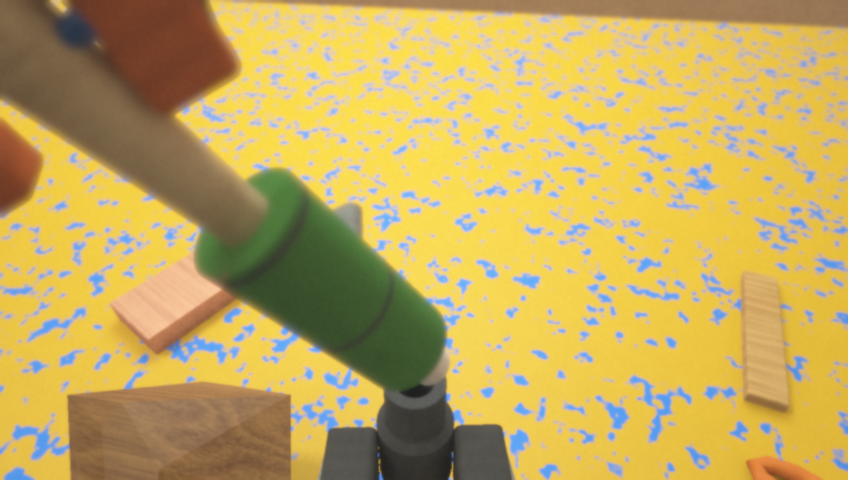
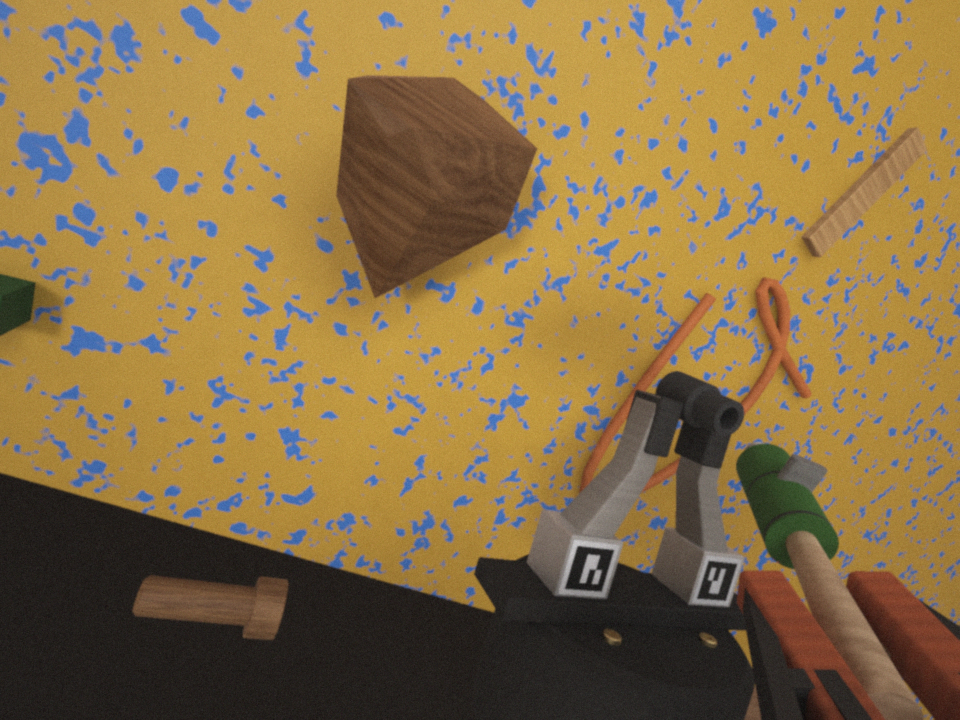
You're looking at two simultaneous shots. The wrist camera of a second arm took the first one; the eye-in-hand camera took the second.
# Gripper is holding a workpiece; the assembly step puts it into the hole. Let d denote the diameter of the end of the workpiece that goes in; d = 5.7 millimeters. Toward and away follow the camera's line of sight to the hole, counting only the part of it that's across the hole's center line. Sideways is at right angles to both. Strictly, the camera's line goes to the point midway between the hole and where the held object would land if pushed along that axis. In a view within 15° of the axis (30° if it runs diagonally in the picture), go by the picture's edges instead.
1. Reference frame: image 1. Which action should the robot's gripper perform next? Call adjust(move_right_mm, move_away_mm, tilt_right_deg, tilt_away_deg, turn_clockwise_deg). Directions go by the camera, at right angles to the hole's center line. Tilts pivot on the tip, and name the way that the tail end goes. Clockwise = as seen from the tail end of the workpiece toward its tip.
adjust(-2.6, 4.8, 29, 16, 0)
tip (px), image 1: (432, 365)
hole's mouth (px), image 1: (414, 381)
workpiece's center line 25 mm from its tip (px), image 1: (318, 277)
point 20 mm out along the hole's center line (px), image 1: (413, 283)
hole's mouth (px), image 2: (729, 418)
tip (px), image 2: (756, 451)
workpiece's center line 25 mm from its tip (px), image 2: (784, 509)
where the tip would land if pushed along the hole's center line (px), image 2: (728, 436)
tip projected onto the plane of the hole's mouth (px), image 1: (431, 407)
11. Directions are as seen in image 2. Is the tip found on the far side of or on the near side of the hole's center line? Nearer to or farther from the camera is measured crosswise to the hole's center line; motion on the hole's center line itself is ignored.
far side
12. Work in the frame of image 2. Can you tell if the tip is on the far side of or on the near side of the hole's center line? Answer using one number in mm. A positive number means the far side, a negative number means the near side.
3.2
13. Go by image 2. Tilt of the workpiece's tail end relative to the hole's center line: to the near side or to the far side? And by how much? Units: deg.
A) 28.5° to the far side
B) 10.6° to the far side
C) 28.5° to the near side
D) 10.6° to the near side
C
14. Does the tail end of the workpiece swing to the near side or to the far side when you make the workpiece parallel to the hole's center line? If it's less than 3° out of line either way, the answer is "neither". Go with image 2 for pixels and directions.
far side
